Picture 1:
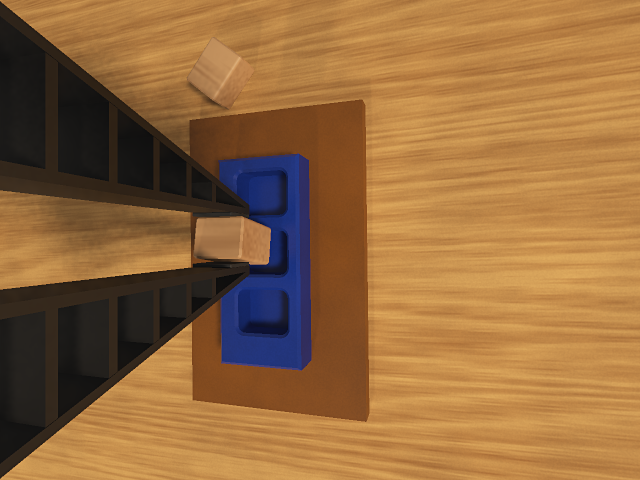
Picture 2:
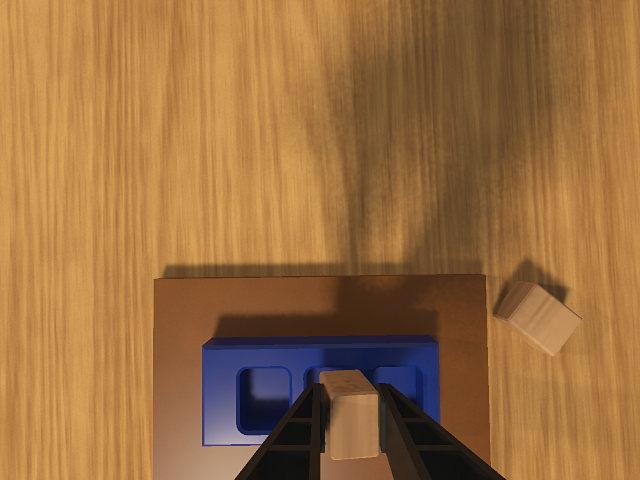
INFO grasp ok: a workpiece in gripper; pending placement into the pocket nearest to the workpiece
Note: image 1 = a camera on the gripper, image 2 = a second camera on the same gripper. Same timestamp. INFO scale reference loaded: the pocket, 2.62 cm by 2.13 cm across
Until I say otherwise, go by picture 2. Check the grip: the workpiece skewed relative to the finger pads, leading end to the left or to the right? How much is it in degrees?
left, 8 deg

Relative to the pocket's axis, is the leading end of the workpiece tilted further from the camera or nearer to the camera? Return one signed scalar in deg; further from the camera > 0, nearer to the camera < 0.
0

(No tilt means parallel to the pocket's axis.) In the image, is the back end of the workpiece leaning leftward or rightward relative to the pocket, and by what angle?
Rightward, 9°

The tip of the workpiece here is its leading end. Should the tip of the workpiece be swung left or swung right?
It should be swung right.

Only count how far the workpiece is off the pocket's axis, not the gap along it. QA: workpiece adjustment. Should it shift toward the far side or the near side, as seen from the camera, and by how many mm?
Far side, 2.9 mm

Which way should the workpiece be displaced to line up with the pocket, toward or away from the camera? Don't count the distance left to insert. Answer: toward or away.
away
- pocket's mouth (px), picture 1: [260, 252]
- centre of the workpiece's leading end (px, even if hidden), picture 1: [249, 245]
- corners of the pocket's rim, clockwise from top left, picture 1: [235, 231], [285, 229], [286, 275], [236, 274]
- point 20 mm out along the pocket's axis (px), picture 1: [240, 254]
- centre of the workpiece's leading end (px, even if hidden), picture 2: [340, 397]
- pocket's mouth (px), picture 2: [331, 399]
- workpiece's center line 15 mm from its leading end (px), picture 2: [348, 412]
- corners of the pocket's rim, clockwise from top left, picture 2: [306, 368], [356, 368], [357, 430], [306, 431]
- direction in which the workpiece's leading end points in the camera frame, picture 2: [-0.15, 0.05, 0.99]
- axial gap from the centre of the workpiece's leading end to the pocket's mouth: 0.58 cm
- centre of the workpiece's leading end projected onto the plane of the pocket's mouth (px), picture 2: [339, 392]
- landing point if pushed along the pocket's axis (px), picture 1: [254, 245]
